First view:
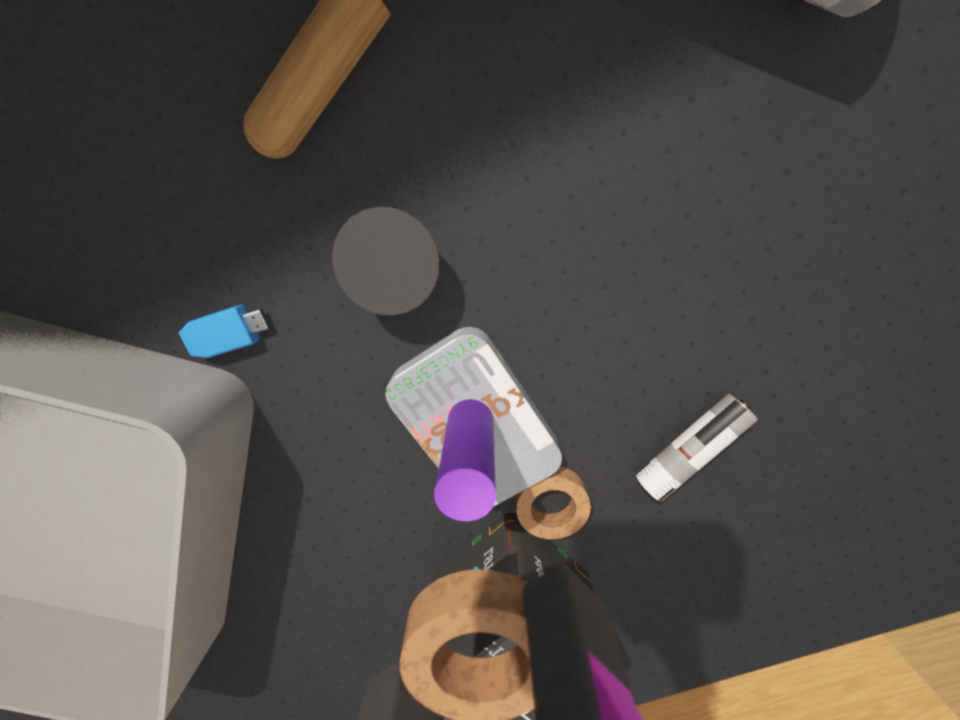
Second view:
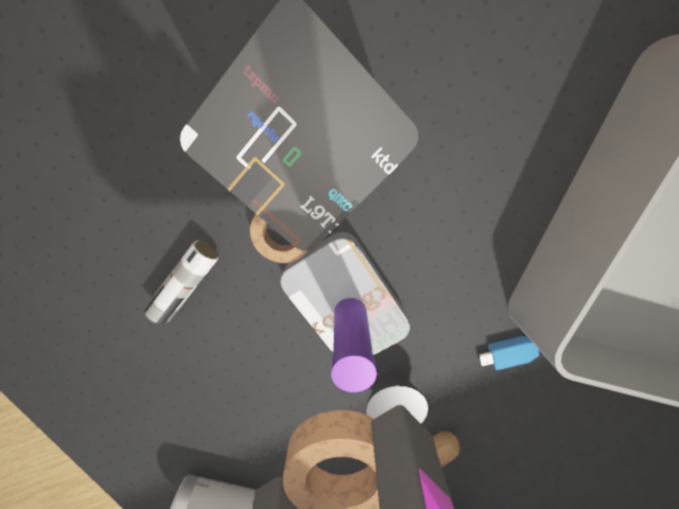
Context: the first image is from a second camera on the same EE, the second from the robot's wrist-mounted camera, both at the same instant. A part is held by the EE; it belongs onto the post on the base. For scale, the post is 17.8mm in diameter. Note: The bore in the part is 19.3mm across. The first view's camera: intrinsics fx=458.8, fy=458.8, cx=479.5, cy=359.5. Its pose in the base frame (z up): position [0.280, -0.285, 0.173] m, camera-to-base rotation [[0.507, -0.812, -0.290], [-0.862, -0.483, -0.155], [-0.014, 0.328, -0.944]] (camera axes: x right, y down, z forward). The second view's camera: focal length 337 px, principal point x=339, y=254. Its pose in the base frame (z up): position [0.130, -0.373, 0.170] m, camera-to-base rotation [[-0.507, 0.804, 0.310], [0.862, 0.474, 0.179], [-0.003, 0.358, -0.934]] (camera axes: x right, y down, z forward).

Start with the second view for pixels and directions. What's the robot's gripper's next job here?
Shift the part 5 mm to the right and 5 mm further from the camera. Then push it straight on.
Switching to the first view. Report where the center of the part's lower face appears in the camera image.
x=480, y=625
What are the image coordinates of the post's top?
x=465, y=495
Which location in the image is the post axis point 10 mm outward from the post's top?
x=463, y=518
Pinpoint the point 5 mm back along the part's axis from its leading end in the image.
x=480, y=647
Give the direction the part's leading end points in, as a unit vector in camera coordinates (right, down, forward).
[0.01, -0.34, 0.94]
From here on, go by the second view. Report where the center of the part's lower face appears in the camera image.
x=341, y=451
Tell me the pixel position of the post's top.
x=353, y=374
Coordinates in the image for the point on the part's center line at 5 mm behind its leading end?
x=341, y=467
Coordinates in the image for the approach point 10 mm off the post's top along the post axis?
x=354, y=392
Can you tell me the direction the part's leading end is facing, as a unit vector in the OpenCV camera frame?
[0.01, -0.34, 0.94]
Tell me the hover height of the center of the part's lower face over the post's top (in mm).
38
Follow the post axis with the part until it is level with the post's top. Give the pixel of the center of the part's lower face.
x=341, y=363
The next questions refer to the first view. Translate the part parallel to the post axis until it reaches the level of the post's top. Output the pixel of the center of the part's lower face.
x=482, y=510
